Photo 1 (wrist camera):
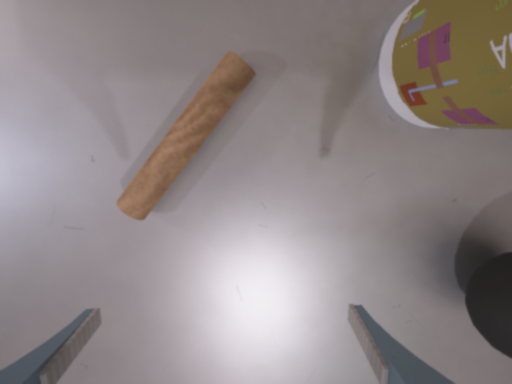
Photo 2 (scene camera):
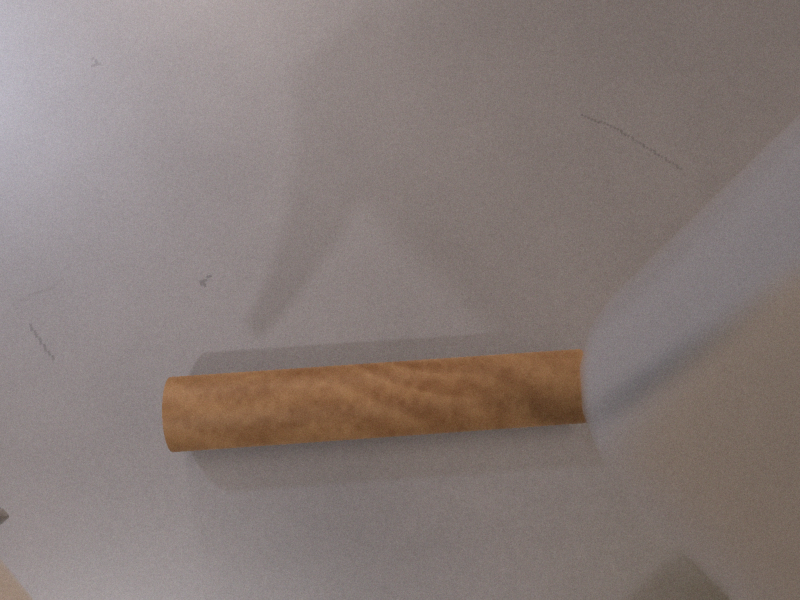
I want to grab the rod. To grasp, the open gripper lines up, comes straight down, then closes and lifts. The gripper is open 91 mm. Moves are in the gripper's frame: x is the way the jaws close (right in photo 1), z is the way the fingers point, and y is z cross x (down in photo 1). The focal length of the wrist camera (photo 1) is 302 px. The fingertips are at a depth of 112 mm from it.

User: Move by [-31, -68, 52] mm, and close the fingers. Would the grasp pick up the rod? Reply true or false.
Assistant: false

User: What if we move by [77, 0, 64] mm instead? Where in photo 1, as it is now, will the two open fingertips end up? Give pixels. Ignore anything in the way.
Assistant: [289, 245] and [445, 243]

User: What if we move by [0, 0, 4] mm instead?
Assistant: [106, 307] and [344, 303]

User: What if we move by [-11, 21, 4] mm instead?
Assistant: [83, 357] and [313, 353]

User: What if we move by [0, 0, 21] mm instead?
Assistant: [124, 285] and [332, 282]

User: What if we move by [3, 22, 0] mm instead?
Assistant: [115, 365] and [350, 361]

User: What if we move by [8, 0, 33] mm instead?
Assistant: [151, 272] and [342, 269]

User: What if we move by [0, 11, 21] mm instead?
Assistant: [126, 308] and [331, 305]
